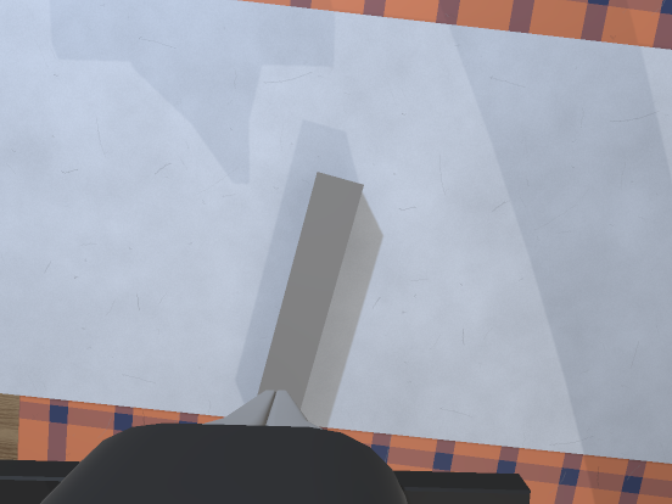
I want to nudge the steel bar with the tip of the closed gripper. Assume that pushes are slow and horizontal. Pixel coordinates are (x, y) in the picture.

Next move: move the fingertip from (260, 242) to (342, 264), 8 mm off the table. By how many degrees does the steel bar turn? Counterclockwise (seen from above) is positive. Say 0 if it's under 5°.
-26
